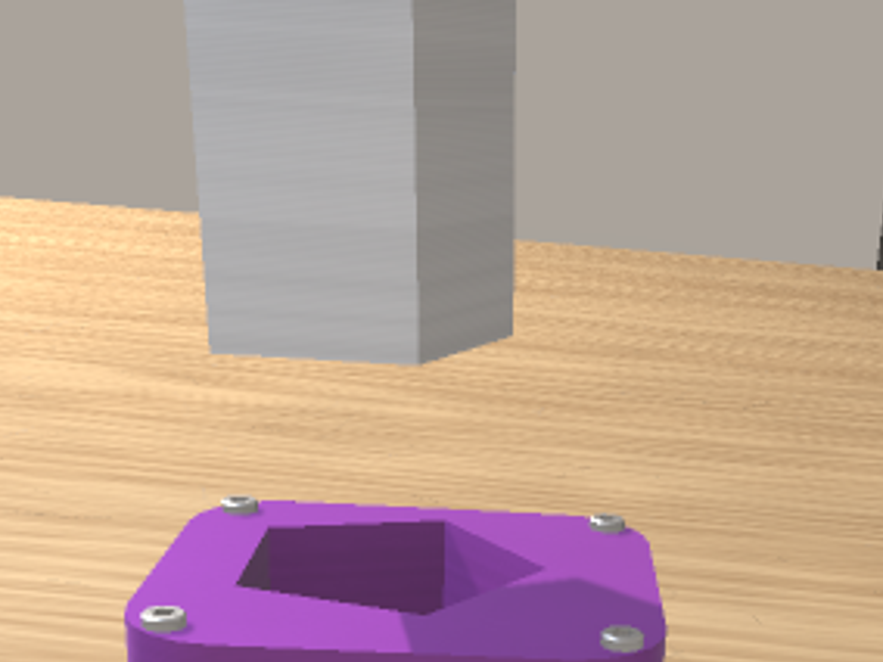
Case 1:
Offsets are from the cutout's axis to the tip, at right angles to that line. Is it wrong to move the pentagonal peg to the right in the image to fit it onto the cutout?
No
